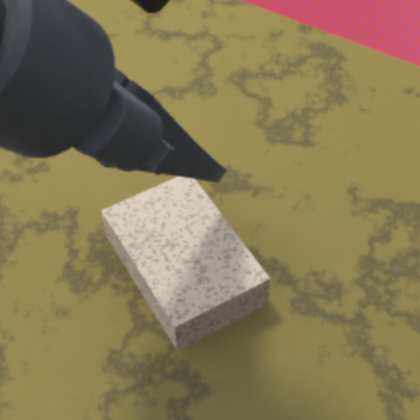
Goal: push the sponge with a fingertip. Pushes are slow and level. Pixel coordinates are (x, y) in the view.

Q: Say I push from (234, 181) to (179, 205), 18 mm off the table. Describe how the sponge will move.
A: It slides, and turns counterclockwise by about 25° (seen from above).
